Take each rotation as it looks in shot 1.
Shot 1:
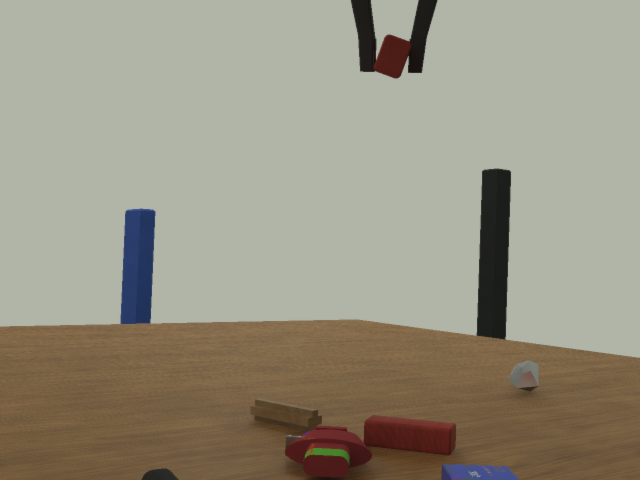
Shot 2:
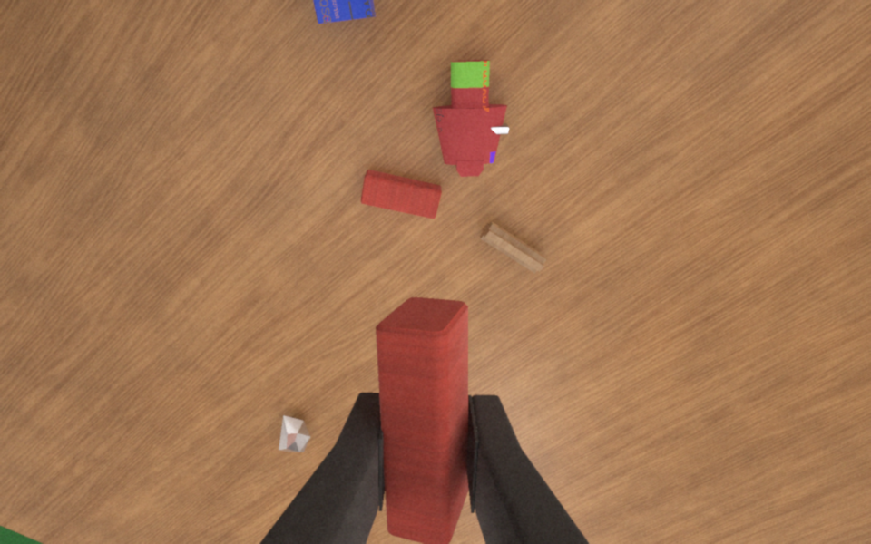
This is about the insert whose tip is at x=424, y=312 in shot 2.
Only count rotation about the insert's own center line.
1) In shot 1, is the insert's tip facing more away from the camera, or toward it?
toward
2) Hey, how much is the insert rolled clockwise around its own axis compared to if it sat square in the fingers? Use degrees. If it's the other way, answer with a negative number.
18
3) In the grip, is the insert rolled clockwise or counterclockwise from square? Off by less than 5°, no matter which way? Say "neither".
clockwise
